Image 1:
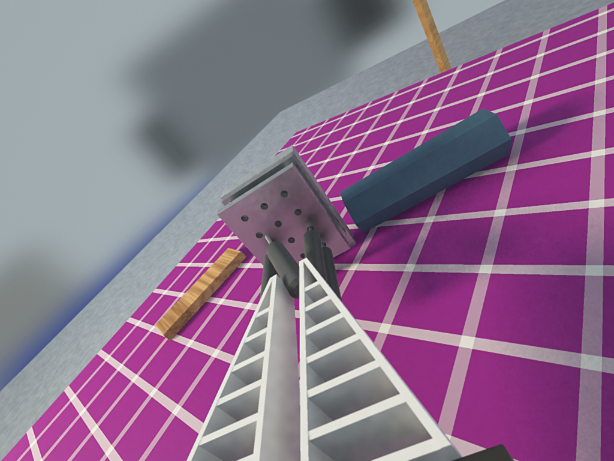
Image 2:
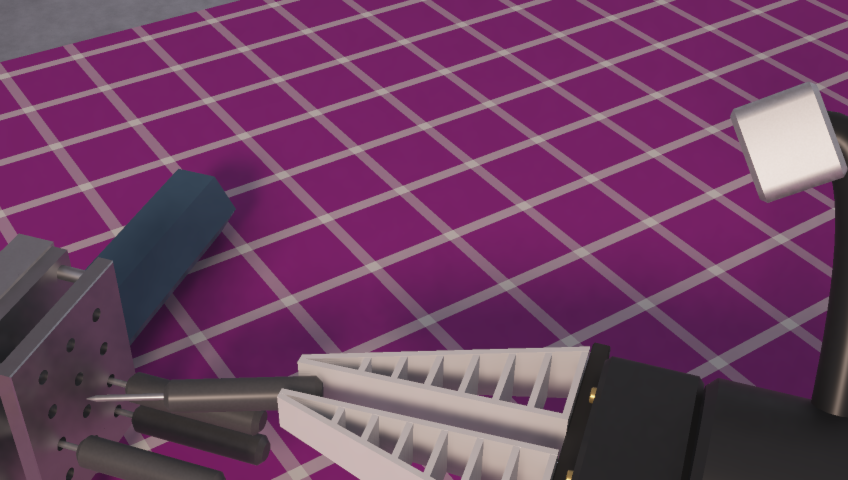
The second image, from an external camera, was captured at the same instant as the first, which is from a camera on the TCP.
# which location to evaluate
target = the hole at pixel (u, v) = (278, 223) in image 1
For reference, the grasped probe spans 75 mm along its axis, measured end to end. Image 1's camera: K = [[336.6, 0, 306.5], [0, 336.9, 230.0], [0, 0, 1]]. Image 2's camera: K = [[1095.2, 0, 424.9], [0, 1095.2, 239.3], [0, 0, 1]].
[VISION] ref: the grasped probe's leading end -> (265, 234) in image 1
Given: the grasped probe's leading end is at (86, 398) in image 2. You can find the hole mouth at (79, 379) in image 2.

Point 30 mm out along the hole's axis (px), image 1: (277, 250)
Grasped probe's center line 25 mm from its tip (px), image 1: (274, 248)
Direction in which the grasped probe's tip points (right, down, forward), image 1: [-0.32, -0.30, 0.90]
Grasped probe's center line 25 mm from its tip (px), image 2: (165, 396)
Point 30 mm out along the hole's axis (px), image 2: (160, 401)
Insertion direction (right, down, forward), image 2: [-0.95, -0.21, 0.23]
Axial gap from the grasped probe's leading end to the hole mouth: 0.0084 m
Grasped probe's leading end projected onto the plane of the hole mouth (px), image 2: (63, 392)
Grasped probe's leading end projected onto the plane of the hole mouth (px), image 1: (266, 228)

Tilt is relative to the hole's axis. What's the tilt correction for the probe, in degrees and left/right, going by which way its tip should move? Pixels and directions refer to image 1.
14° right

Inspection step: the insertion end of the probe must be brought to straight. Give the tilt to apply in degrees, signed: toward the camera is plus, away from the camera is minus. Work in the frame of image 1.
14°

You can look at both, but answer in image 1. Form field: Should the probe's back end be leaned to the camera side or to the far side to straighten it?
The back end should be leaned 14° to the far side.

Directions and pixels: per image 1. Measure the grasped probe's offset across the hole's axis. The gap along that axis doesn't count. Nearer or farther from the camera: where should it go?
nearer

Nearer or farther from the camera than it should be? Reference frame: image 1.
farther
